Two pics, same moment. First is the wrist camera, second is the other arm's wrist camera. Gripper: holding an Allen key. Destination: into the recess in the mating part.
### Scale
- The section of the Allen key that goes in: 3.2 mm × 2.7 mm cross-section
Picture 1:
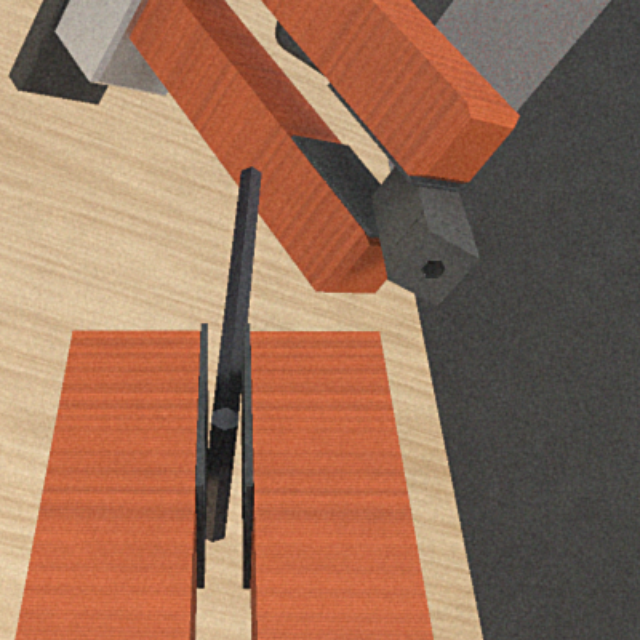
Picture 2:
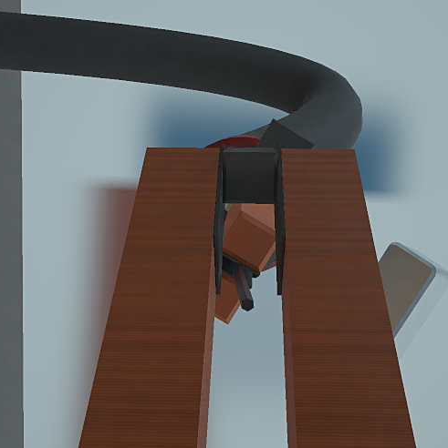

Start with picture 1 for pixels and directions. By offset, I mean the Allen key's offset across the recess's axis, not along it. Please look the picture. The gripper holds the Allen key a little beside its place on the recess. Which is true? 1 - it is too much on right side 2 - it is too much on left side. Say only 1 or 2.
2
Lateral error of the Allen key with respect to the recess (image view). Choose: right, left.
Left
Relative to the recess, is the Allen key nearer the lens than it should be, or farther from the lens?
Nearer
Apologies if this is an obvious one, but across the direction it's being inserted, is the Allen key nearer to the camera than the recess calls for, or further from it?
nearer
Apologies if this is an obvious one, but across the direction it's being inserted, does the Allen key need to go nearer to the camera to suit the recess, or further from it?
further
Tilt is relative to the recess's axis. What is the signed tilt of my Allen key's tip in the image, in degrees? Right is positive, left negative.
5°
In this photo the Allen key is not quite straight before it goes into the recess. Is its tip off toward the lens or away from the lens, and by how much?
Toward the lens, 2°
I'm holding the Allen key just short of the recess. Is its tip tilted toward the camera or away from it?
Toward the camera.
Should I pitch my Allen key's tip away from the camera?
Yes.
